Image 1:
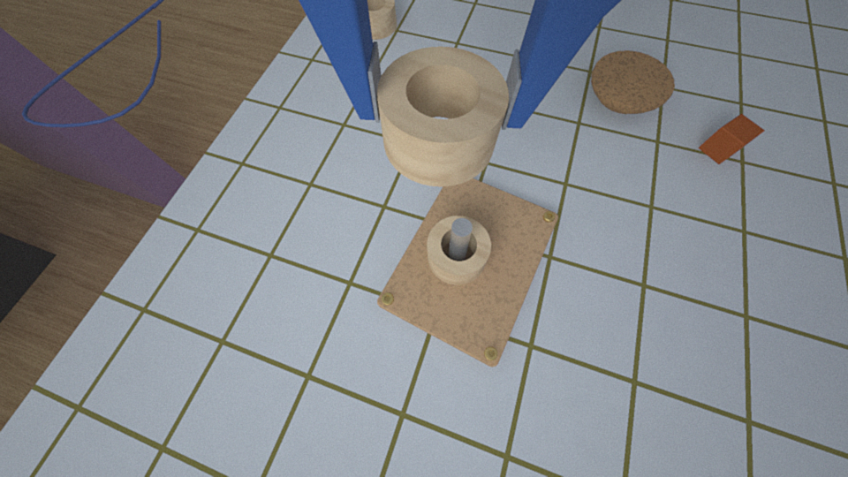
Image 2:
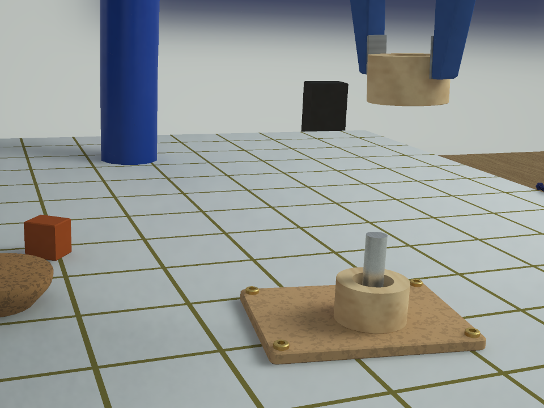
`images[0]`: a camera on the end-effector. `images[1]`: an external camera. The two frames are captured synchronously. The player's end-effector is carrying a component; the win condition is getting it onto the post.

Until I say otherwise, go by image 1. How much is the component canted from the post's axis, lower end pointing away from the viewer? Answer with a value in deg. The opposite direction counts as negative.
-2

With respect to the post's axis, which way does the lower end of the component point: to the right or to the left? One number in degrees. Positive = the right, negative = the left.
-3

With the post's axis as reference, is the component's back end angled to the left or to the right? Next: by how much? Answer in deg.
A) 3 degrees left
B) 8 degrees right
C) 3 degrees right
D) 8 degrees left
C
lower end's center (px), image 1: (438, 140)
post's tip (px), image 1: (461, 227)
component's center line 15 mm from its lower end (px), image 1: (441, 103)
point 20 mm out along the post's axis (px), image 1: (465, 207)
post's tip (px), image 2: (376, 234)
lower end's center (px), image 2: (407, 101)
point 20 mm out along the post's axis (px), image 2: (380, 192)
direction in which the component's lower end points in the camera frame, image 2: [0.00, 0.97, 0.24]
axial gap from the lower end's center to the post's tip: 62.3 mm
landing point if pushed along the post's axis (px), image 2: (394, 241)
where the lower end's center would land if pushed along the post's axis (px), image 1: (437, 225)
